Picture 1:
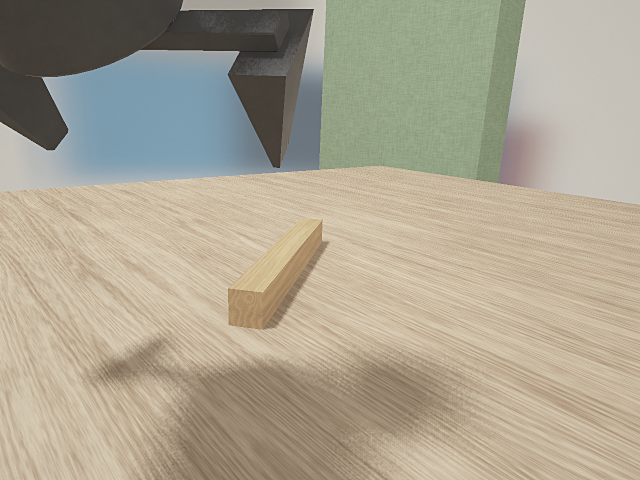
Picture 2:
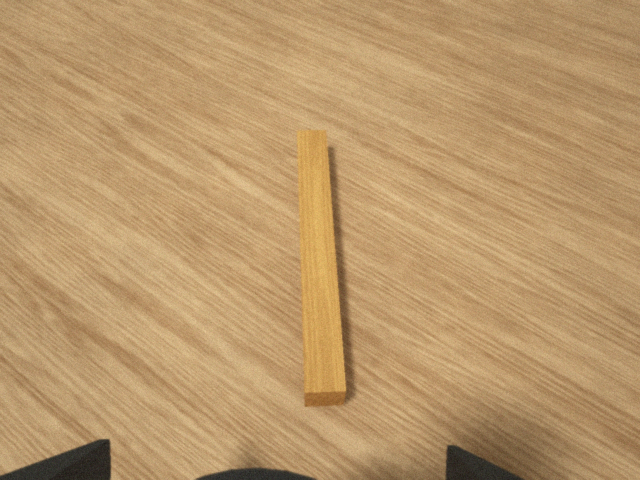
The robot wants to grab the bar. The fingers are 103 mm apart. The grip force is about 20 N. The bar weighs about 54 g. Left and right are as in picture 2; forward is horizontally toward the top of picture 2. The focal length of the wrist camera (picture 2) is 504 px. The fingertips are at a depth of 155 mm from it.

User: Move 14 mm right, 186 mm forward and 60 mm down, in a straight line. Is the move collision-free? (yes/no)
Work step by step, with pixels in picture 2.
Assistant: Path of the gripper's tip: (278, 462) to (319, 158)
Height above the table: 105 mm to 45 mm
Nothing is in the way.
Answer: yes
